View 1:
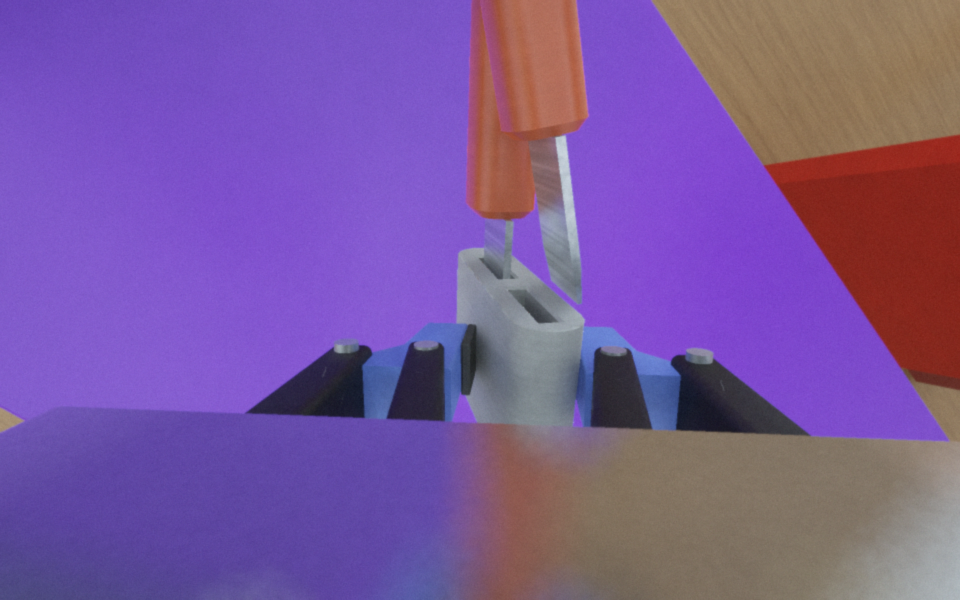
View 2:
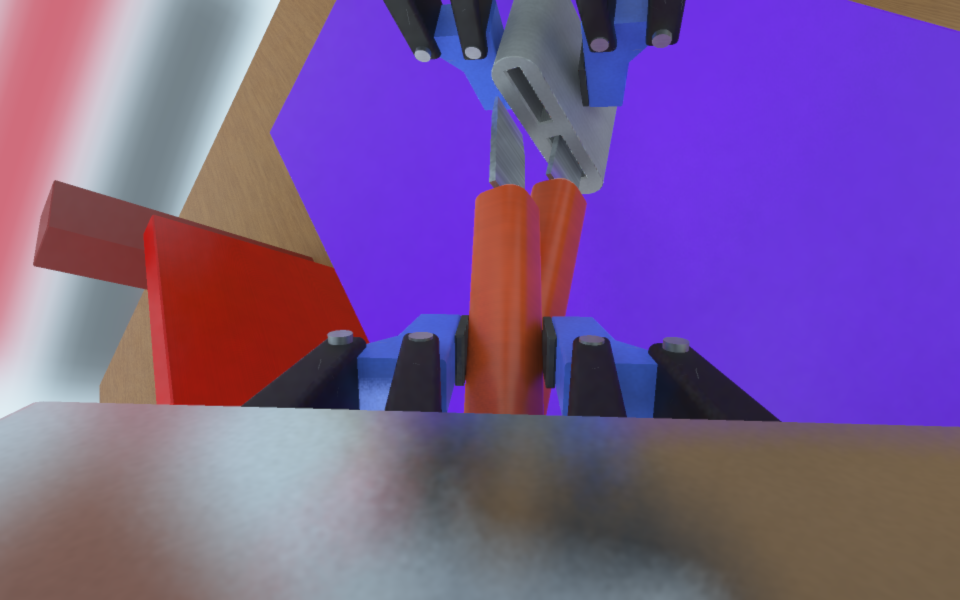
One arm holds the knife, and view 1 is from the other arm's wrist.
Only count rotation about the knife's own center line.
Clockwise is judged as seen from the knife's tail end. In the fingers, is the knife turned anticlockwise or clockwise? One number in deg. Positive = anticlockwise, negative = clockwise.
+27
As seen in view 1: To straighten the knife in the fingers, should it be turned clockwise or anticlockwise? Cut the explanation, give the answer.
clockwise
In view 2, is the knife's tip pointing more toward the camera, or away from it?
away
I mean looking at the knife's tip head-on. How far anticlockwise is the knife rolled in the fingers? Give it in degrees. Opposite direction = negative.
-27
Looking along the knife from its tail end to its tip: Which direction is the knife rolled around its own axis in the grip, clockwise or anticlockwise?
anticlockwise
